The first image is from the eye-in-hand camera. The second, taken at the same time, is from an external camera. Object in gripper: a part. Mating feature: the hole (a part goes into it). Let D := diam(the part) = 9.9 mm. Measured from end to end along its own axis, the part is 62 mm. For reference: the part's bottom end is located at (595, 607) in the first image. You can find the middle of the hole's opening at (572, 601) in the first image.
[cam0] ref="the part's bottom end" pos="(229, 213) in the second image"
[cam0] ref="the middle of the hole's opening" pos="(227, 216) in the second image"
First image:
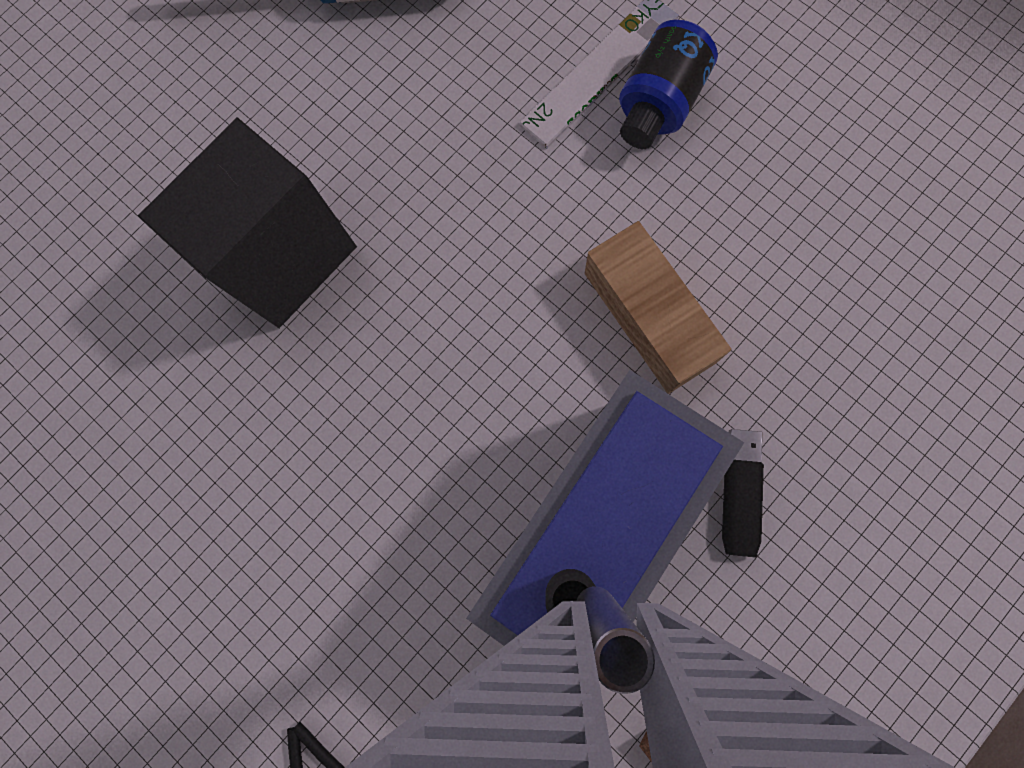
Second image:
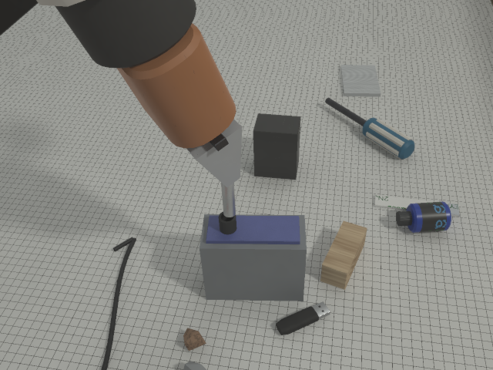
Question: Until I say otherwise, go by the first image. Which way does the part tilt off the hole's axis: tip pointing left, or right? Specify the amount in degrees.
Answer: 0°

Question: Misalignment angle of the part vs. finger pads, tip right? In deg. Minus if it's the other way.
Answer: 0

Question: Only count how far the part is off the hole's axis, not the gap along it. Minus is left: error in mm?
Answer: 5.3 mm

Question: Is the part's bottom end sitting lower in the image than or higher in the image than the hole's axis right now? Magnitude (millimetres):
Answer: lower, 0.2 mm
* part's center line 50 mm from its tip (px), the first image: (616, 646)
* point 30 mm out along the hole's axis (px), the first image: (578, 619)
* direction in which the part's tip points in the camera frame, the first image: [0.04, 0.19, 0.98]
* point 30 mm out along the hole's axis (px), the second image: (225, 189)
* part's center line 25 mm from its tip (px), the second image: (227, 189)
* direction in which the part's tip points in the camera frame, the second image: [0.03, 0.75, 0.66]
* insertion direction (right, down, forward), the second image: [0.03, 0.75, 0.66]
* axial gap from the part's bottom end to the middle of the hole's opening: 8.8 mm
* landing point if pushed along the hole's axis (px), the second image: (230, 220)
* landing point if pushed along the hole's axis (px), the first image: (593, 602)

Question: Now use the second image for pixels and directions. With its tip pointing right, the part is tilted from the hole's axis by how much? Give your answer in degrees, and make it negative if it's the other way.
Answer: 0
